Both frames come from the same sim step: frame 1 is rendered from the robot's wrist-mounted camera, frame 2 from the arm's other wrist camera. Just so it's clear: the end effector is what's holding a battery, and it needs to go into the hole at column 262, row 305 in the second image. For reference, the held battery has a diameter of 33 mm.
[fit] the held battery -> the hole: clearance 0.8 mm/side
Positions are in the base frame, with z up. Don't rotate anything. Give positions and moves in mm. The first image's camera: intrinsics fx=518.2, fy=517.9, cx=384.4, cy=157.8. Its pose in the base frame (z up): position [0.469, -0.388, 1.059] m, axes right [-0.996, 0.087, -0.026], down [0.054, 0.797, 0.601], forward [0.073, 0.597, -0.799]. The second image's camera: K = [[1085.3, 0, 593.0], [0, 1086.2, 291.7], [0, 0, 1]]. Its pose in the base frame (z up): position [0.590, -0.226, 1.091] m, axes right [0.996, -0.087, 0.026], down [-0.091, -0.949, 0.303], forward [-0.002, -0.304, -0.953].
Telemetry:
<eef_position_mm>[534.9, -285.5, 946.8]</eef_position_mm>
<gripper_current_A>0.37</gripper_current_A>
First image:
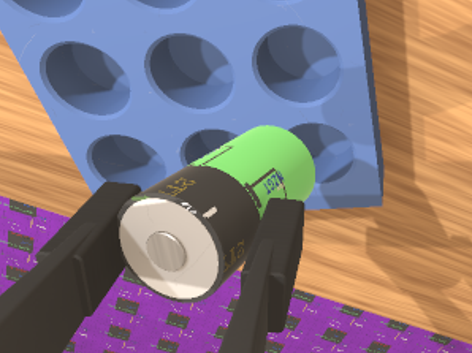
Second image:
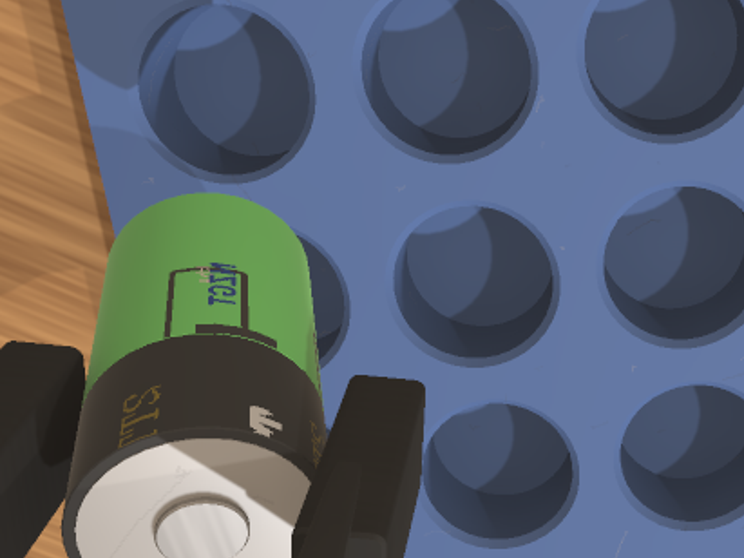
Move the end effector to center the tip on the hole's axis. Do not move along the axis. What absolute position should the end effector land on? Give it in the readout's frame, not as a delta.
[529.3, -304.3, 946.8]

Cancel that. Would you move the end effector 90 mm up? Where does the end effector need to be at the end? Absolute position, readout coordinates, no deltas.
[534.9, -285.5, 1036.8]
